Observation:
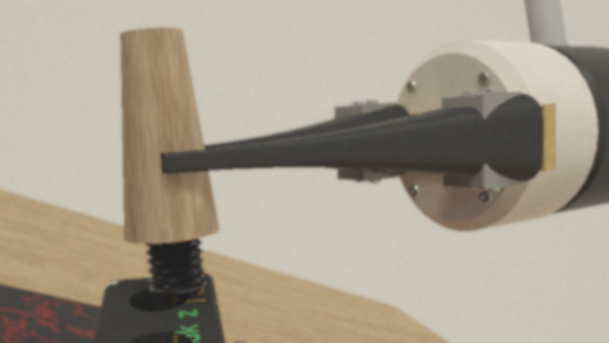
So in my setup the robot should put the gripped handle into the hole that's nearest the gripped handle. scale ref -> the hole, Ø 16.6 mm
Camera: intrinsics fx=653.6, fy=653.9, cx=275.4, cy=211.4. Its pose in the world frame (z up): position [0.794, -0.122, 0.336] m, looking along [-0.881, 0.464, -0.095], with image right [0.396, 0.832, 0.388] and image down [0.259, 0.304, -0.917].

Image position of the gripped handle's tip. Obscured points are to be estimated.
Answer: (178, 287)
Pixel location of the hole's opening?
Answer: (159, 298)
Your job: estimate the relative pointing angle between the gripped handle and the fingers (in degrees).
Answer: 92
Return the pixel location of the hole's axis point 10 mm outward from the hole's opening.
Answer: (156, 264)
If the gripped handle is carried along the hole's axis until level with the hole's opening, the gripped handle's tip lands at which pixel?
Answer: (178, 295)
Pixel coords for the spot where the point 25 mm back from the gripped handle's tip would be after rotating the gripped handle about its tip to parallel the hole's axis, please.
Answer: (172, 201)
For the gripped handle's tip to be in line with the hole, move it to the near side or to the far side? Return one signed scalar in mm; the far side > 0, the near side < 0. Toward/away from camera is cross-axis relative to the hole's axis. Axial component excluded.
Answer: -0.6
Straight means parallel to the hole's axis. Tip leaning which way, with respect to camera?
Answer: Toward the camera.
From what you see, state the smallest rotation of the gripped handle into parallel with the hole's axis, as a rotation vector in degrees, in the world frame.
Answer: [0, 9, 4]
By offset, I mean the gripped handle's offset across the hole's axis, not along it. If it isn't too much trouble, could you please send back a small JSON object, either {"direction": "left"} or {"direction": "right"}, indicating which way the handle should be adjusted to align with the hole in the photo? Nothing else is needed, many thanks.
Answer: {"direction": "left"}
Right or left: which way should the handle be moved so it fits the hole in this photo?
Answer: left
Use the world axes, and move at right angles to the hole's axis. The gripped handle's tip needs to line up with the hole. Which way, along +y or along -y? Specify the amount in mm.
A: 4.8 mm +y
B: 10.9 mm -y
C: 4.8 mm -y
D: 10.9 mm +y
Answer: C
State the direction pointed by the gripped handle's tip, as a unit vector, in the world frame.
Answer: [0.17, 0.43, -0.89]
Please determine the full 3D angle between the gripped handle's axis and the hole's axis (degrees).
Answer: 10
